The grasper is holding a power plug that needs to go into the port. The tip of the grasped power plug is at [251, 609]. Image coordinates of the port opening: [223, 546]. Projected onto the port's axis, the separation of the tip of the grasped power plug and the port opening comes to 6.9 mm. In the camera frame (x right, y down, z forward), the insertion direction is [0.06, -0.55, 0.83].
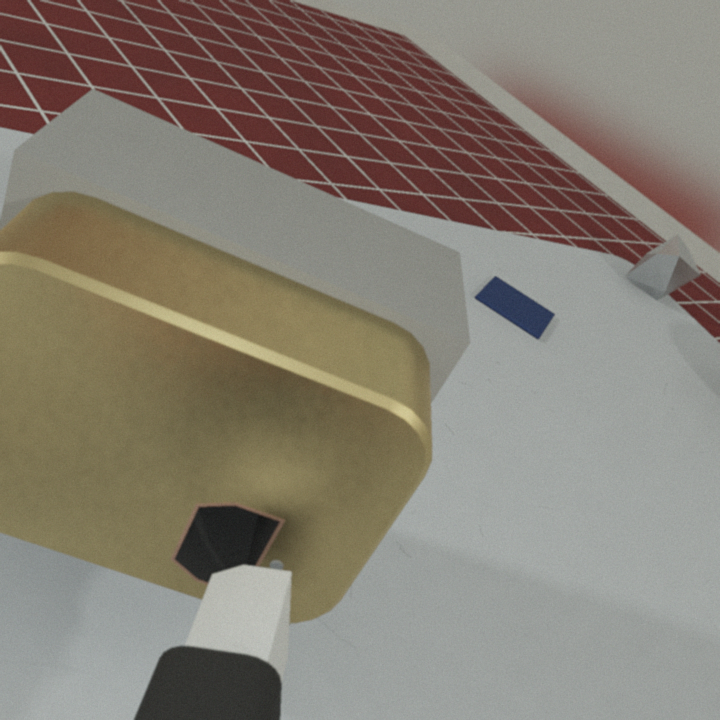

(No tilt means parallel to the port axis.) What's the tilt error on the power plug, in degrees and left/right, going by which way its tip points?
4° right

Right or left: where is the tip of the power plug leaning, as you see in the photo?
right

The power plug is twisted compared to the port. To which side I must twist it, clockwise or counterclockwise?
Clockwise

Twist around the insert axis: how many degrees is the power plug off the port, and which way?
20°, counterclockwise

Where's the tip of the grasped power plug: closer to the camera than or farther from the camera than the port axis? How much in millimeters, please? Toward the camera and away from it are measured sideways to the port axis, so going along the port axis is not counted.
4.0 mm farther

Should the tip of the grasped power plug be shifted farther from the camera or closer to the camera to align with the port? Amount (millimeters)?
4.0 mm closer

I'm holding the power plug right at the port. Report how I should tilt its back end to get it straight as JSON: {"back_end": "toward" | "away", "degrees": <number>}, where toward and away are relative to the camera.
{"back_end": "away", "degrees": 4}

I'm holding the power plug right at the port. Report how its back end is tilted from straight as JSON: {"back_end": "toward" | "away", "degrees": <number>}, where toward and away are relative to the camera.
{"back_end": "toward", "degrees": 4}

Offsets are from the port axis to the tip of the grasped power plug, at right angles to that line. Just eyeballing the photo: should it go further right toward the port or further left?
It should go further left.

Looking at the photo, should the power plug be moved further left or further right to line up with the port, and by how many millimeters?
Further left, 6.2 mm
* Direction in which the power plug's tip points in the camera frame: [0.12, -0.48, 0.87]
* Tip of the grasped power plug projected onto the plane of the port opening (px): [259, 572]
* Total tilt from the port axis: 6°
